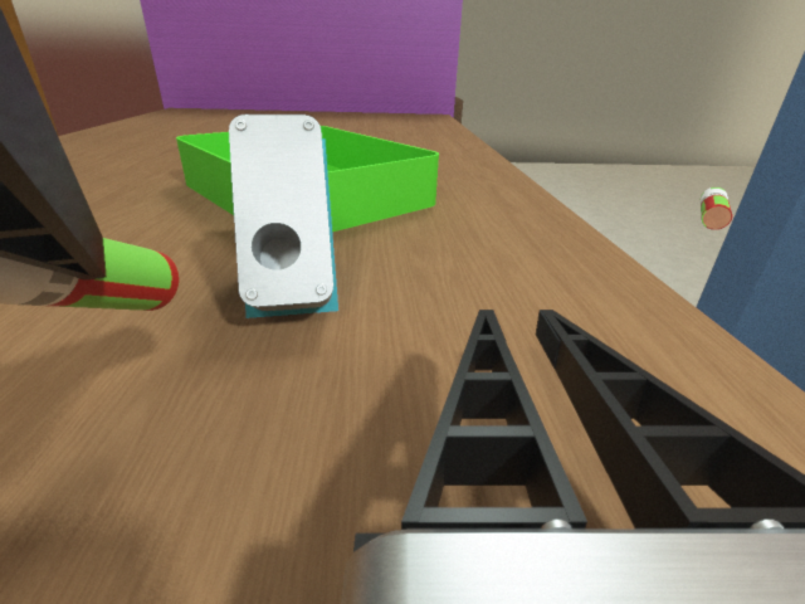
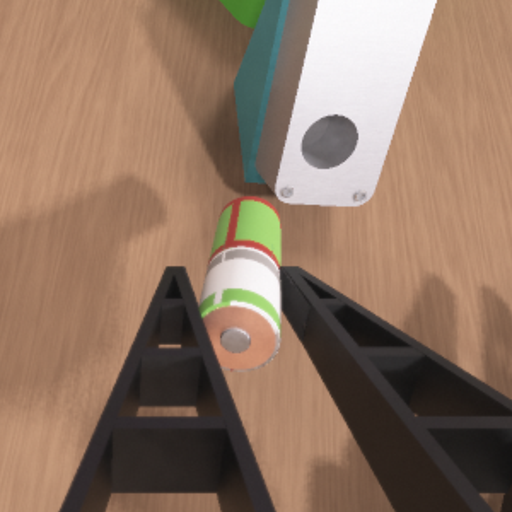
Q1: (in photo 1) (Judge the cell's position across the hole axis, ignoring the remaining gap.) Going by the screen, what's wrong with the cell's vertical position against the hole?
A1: It's low

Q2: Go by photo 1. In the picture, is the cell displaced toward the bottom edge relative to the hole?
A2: Yes

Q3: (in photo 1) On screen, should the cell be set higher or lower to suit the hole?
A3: higher

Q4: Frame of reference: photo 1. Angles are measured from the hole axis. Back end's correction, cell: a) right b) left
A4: a

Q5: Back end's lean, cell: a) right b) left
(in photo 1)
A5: b

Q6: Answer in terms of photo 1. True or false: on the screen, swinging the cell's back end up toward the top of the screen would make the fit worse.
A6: False

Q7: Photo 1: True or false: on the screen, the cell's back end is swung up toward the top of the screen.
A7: False

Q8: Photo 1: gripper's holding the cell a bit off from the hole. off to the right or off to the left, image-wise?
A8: to the left

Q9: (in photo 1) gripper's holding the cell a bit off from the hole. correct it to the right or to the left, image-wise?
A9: to the right
